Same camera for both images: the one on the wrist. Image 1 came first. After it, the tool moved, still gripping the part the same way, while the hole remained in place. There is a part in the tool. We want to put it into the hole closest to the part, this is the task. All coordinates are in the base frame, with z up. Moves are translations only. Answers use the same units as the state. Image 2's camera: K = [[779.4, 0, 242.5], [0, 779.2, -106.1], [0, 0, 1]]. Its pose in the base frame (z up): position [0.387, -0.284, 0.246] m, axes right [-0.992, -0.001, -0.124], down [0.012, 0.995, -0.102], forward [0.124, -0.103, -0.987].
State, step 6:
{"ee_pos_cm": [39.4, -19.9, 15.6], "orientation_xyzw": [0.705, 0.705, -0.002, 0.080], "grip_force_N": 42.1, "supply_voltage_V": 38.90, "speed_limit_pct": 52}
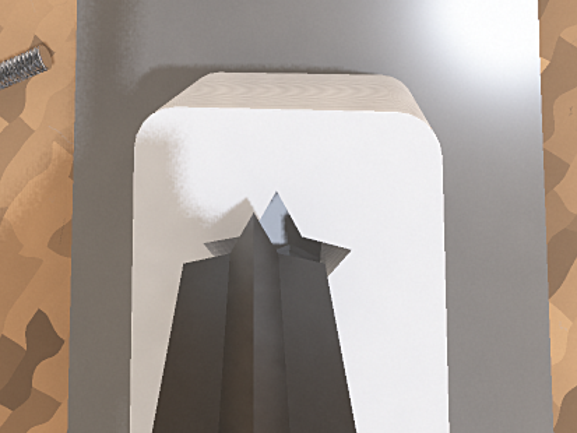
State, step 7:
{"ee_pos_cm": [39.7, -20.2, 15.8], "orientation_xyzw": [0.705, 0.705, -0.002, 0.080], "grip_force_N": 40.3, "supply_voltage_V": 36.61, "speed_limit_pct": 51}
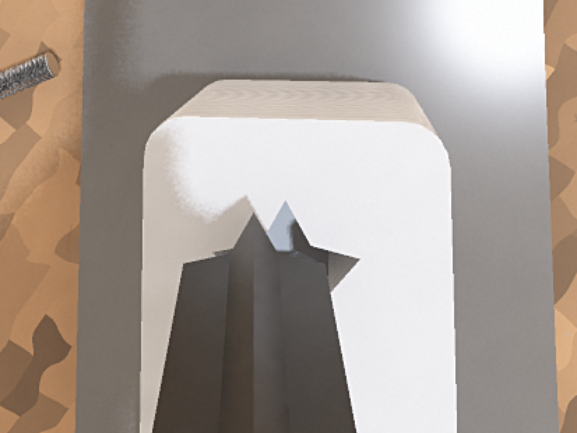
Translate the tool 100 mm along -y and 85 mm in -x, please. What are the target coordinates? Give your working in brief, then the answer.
Now at [39.7, -20.2, 15.8]
Move by [-8.5, -10.0, 0.0]
x: 39.7 - 8.5 = 31.2
y: -20.2 - 10.0 = -30.2
z: 15.8 + 0.0 = 15.8
=> [31.2, -30.2, 15.8]

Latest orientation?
[0.705, 0.705, -0.002, 0.080]

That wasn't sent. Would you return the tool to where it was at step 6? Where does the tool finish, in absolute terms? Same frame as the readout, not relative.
[39.4, -19.9, 15.6]
